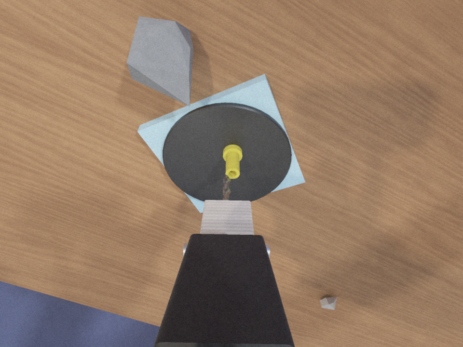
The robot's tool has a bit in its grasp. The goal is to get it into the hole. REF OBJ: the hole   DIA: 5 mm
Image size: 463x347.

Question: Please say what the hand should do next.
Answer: Tilt the bit's rear end 14° away from the camera, pivoting on its leading end. Shift the bit 3 mm right. Then guide it straight in.
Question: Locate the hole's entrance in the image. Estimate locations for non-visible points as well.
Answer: (232, 173)
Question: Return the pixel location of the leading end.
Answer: (227, 177)
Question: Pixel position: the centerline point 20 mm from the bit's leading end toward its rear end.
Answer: (226, 195)
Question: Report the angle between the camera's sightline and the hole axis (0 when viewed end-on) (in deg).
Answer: 42°
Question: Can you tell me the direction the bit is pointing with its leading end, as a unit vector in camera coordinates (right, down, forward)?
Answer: [0.01, -0.46, 0.89]
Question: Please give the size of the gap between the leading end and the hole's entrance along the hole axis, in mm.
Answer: 4 mm
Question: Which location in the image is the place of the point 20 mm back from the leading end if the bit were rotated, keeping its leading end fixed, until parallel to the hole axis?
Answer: (226, 201)
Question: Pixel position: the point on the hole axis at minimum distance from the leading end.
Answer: (232, 177)
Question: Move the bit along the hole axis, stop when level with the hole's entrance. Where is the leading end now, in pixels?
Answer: (227, 173)
